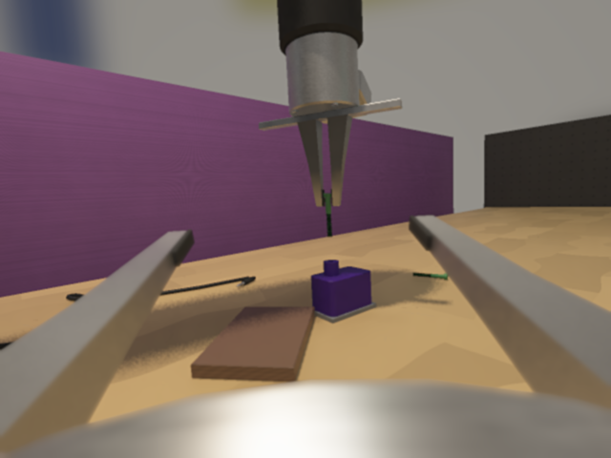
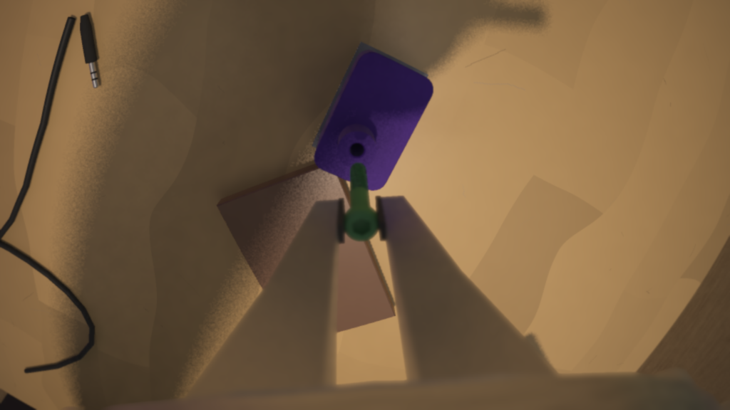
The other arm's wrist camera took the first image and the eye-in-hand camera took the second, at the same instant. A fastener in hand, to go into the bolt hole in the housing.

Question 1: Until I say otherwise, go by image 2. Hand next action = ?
It's lined up and straight, so guide it straight in.

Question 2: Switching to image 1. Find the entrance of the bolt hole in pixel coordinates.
[330, 261]

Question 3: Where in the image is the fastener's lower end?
[329, 236]

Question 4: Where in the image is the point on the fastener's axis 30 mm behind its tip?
[328, 202]

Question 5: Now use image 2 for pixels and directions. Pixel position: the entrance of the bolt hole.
[356, 150]

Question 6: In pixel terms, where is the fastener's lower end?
[358, 169]

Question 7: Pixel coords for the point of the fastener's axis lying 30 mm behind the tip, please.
[360, 211]

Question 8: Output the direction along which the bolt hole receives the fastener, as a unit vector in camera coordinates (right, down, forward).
[-0.04, -0.40, 0.91]

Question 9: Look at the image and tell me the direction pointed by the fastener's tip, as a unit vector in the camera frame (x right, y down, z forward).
[-0.04, -0.41, 0.91]

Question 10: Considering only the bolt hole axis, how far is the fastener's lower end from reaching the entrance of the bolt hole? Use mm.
21.7 mm

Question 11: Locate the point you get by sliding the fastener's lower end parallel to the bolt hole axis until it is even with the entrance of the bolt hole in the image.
[356, 150]

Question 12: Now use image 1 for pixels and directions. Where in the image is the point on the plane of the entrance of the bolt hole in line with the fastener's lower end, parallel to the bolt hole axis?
[330, 261]

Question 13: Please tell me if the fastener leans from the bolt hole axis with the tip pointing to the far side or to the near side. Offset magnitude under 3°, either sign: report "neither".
neither

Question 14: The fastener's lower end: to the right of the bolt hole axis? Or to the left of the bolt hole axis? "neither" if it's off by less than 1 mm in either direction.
neither
